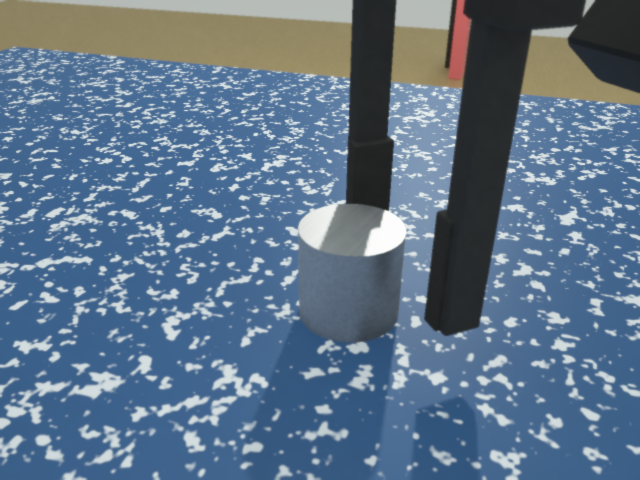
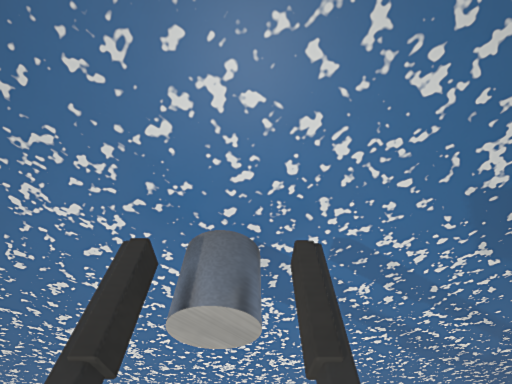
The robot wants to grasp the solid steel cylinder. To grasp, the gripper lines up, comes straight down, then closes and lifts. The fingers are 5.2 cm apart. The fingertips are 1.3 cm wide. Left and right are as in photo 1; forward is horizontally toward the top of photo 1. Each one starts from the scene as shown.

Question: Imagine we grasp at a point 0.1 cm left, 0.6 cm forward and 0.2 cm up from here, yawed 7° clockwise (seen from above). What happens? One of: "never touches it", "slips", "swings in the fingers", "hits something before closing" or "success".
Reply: slips

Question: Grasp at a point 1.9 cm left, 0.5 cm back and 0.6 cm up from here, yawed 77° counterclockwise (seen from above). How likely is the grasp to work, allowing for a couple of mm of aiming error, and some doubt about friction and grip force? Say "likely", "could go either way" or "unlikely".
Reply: likely

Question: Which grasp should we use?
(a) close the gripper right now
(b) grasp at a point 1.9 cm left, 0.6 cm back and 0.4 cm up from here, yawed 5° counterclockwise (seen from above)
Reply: (b)
